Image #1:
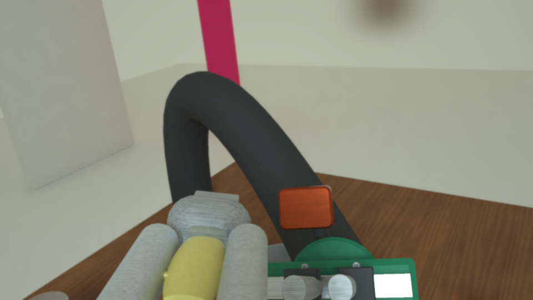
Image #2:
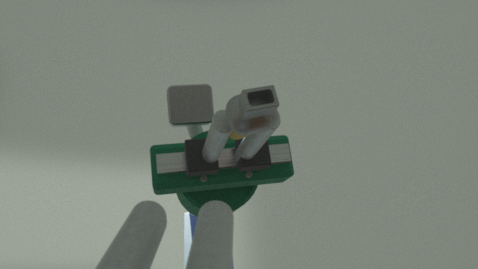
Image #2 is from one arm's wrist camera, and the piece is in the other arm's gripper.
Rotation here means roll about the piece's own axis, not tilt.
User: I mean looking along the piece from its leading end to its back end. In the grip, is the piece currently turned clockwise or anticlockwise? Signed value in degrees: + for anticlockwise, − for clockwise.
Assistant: +6
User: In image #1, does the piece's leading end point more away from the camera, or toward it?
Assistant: away
